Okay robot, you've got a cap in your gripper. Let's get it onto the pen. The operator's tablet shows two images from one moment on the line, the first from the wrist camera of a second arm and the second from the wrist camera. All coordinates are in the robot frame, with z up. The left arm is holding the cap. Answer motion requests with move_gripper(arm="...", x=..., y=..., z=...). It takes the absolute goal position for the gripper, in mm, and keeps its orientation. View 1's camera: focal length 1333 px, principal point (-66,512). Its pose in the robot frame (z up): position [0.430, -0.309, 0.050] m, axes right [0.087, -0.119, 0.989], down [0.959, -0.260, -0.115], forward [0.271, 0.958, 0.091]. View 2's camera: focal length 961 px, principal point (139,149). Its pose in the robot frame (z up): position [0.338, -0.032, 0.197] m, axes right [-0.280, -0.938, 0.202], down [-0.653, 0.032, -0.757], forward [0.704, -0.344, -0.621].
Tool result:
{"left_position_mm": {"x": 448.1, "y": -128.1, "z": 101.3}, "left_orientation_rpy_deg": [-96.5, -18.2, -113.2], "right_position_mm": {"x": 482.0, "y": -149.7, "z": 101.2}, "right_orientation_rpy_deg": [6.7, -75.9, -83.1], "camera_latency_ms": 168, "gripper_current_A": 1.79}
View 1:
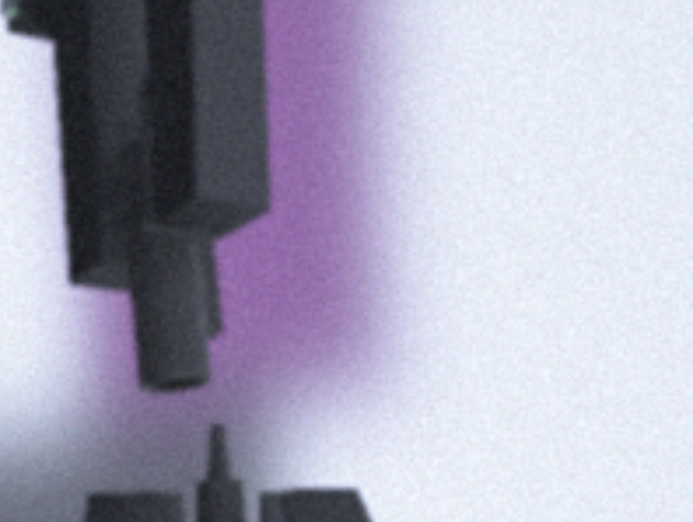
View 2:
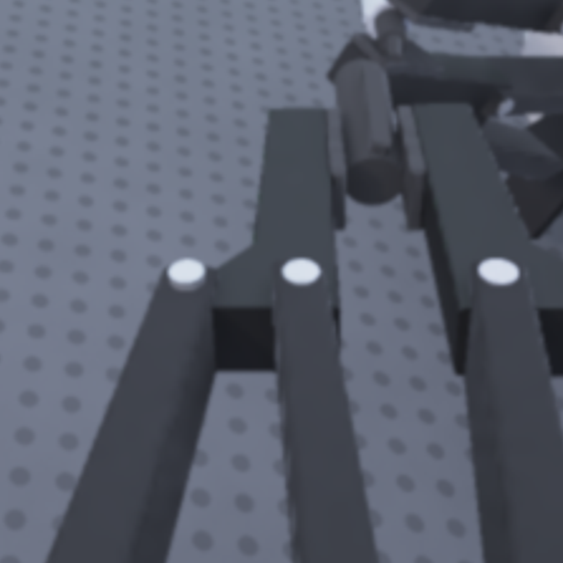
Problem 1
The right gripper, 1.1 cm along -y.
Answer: move_gripper(arm="right", x=482.0, y=-160.7, z=101.2)
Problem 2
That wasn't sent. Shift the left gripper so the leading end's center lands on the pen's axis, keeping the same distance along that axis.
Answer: move_gripper(arm="left", x=445.6, y=-134.0, z=105.0)
